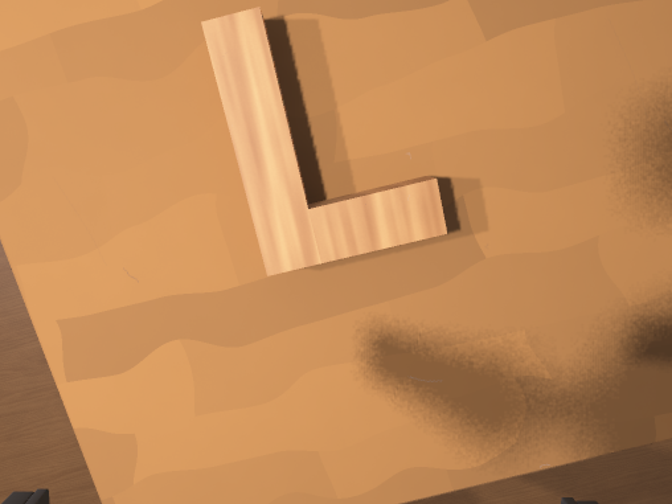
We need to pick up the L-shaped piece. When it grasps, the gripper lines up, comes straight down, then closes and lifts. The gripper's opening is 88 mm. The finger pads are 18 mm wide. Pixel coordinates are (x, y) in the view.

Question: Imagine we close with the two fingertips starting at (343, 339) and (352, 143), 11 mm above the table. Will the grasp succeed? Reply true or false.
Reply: true
